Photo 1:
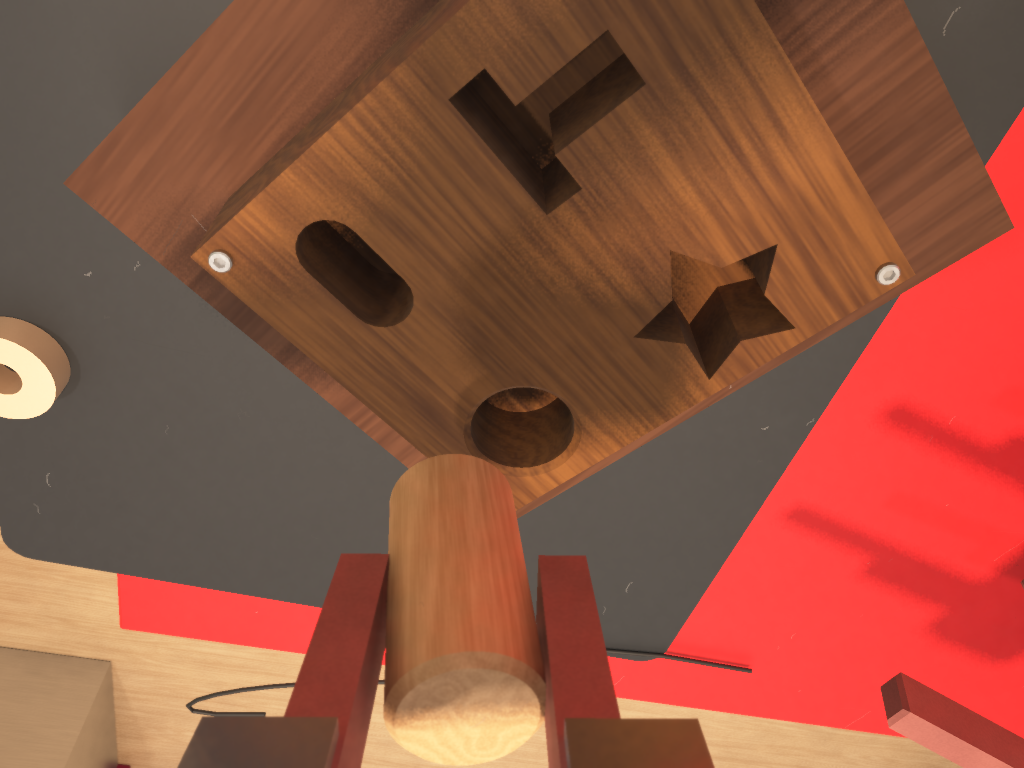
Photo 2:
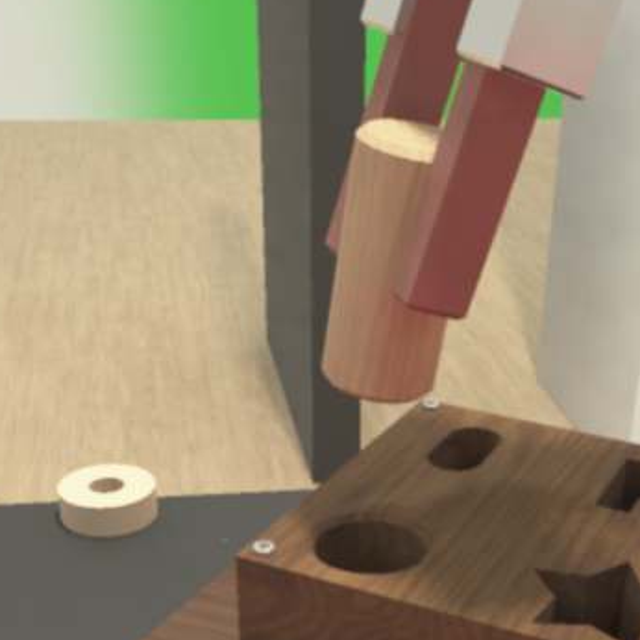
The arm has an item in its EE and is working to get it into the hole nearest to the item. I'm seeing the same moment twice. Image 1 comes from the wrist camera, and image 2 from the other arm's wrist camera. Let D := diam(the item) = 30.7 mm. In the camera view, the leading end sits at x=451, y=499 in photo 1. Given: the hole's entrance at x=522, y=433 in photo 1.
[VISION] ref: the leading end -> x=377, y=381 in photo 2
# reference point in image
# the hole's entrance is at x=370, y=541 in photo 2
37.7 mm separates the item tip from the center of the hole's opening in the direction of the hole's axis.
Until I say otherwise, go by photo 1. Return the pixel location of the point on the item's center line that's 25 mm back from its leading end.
x=456, y=568
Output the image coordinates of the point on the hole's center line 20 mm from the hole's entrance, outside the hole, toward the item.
x=524, y=479
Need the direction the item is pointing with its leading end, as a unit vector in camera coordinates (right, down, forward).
[-0.11, -0.50, 0.86]
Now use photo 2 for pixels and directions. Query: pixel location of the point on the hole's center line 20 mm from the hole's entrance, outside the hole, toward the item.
x=371, y=475
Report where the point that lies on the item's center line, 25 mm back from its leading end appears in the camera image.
x=392, y=293
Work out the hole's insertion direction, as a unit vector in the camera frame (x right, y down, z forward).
[-0.04, 0.85, 0.53]
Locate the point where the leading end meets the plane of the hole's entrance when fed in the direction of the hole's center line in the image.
x=374, y=505
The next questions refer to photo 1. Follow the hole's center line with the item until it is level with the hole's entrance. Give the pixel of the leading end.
x=457, y=407
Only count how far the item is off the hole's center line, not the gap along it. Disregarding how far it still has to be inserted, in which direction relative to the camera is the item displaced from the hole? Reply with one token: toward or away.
toward
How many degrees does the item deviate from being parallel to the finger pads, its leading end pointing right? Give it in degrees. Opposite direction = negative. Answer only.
-5
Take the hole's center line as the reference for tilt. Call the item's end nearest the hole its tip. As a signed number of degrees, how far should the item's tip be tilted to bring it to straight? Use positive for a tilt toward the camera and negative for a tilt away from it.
+6°
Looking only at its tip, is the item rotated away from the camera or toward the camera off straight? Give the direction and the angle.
Away from the camera, 6°
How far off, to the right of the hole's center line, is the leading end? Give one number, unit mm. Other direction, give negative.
-19.1
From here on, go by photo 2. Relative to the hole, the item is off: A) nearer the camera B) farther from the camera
B
